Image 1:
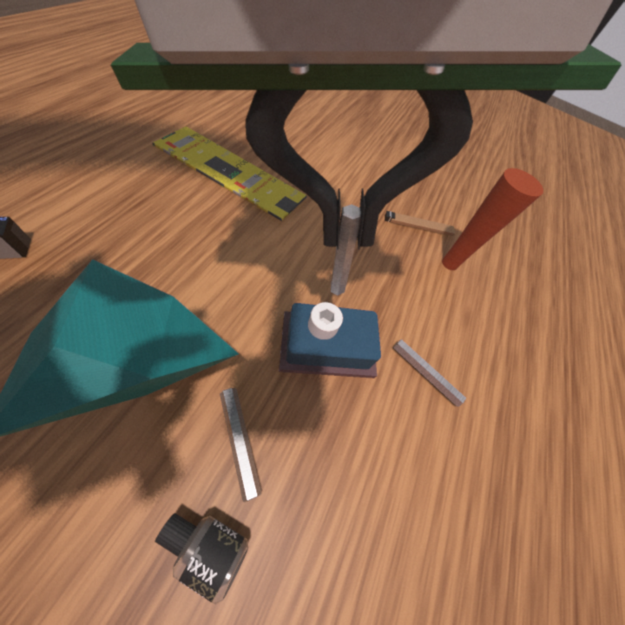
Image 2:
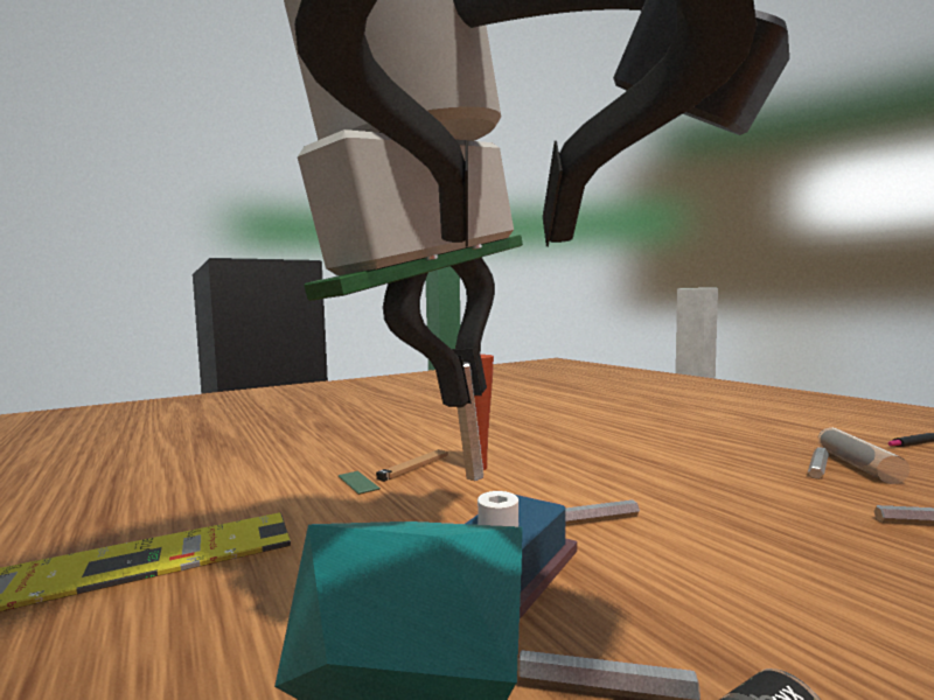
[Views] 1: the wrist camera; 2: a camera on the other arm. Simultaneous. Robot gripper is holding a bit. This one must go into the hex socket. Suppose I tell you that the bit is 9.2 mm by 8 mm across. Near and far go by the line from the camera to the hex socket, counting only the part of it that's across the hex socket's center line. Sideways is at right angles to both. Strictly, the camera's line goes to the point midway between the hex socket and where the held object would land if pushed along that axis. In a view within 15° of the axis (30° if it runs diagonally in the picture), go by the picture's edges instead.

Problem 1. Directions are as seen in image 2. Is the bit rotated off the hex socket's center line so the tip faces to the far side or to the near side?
far side
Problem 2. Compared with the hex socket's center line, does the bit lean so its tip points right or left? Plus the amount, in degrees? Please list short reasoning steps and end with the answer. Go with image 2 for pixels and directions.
Tip at (475, 477)
30 mm back along its center line: (467, 416)
If it were straight, that would be at (474, 414)
The difference has a component of 6.5 px left
At about 2.17 px/mm, that's 6.5 / 2.17 = 3.0 mm
Its rear end leans asin(3.0 / 30) = 6° that way, so its tip points right
Answer: right, 6 deg
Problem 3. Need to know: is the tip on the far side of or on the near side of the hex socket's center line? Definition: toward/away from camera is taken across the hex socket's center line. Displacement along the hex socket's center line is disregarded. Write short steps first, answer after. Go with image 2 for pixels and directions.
Image 2: tip at (475, 477), hex socket at (497, 498)
Image 1: tip at (337, 289), hex socket at (327, 316)
Let g be the gap along the axis, d the offset away from image 2's camera, and s the offset to the right in image 2
s ≈ -10.2 mm
In image 2 it looks 9.5 mm out along the axis: 0.92 g + 0.38 d + 0.01 s = 9.5
In image 1 it looks -0.6 mm across the axis (right is positive): 0.63 d + 0.78 s = -0.6
Solving: g = 5.6 mm, d = 11.7 mm
Answer: far side
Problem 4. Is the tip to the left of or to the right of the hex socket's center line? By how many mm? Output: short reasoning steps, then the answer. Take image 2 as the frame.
Tip at (475, 477), hex socket at (497, 498)
Gap along the axis ≈ 5.5 mm
Pushed straight in, it lands at (475, 488)
Its miss has a component of 22.3 px left
Scale that way ≈ 2.19 px/mm
Offset = 22.3 / 2.19 = 10.2 mm
Answer: left, 10.2 mm
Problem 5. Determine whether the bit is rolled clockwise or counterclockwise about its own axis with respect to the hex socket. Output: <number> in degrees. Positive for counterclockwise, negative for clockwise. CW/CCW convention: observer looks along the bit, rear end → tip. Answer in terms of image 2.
0
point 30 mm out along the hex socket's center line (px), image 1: (340, 286)
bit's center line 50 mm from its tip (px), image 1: (350, 219)
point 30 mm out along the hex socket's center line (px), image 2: (497, 432)
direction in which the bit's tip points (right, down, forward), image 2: [0.12, 0.98, 0.18]
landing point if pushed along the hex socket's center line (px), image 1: (335, 294)
